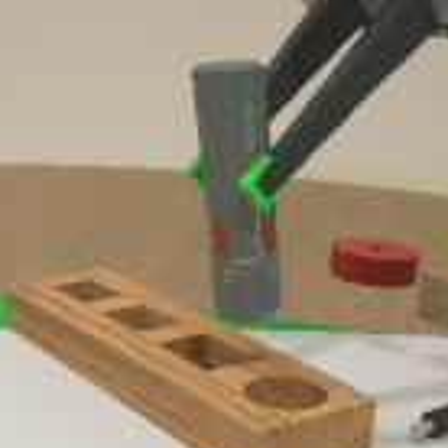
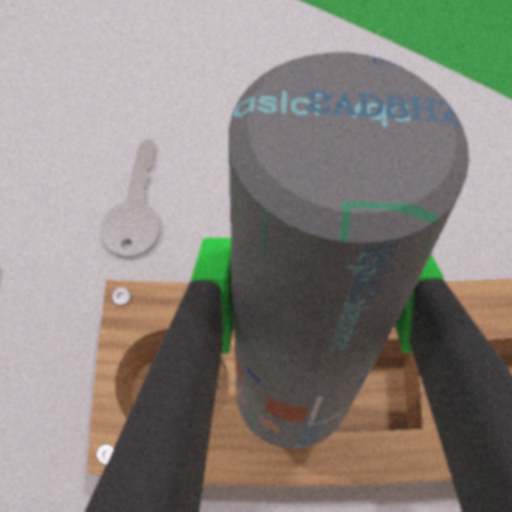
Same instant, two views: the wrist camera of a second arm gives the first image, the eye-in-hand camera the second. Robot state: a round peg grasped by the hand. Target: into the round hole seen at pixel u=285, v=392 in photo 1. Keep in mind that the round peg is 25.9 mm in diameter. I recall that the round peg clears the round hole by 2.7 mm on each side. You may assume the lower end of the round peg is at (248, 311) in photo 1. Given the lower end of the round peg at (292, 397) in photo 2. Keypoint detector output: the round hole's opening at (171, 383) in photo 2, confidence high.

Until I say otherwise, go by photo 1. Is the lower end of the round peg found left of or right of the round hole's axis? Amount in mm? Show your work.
Tip at (248, 311), round hole at (285, 392)
Gap along the axis ≈ 20.8 mm
Pushed straight in, it lands at (245, 361)
Its miss has a component of 41.7 px left
Scale that way ≈ 2.63 px/mm
Offset = 41.7 / 2.63 = 15.9 mm
=> 15.9 mm left

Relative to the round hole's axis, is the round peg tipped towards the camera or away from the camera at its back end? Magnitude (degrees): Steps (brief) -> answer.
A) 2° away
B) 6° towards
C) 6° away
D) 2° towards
If it were straight, the round peg would be seen about 72° from end-on
It's seen about 70° from end-on
Its back end leans 72 - 70 = 2° towards the camera, so its tip points away from the camera
=> D

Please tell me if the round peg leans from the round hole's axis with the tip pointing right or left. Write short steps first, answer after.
Tip at (248, 311)
50 mm back along its center line: (238, 185)
If it were straight, that would be at (254, 184)
The difference has a component of 15.3 px left
At about 2.73 px/mm, that's 15.3 / 2.73 = 5.6 mm
Its back end leans asin(5.6 / 50) = 6° that way, so its tip points right
=> right

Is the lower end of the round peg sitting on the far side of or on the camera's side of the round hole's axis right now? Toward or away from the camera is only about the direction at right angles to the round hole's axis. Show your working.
Photo 1: tip at (248, 311), round hole at (285, 392)
Photo 2: tip at (292, 397), round hole at (171, 383)
Let g be the gap along the axis, d the offset away from photo 1's camera, and s the offset to the right in photo 1
s ≈ -15.9 mm
In photo 1 it looks 30.1 mm out along the axis: 0.92 g + 0.39 d + 0.01 s = 30.1
In photo 2 it looks -19.8 mm out along the axis: 0.26 g - 0.96 d - 0.14 s = -19.8
Solving: g = 20.8 mm, d = 28.6 mm
=> far side

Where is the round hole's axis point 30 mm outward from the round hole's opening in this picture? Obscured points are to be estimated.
(291, 314)

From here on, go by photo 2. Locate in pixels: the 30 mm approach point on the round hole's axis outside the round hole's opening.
(149, 356)

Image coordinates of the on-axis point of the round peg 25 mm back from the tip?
(300, 361)

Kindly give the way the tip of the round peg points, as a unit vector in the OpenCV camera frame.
[-0.05, 0.63, 0.78]

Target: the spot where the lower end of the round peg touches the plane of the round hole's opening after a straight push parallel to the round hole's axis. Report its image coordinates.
(291, 411)

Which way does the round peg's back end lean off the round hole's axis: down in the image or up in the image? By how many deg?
6° up

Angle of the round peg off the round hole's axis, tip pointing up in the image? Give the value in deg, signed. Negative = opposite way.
-6
